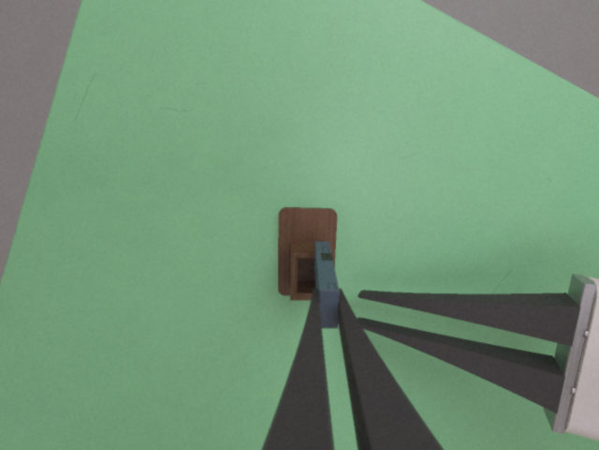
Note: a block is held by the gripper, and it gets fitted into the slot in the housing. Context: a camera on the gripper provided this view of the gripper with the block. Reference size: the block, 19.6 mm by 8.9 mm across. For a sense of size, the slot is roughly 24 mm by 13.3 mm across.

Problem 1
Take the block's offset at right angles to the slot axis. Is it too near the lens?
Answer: Yes

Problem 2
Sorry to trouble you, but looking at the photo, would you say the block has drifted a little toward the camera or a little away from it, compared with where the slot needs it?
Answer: toward

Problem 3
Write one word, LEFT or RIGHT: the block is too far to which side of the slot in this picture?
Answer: RIGHT

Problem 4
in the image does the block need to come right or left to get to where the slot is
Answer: left

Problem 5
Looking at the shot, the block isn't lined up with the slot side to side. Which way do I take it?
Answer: Left
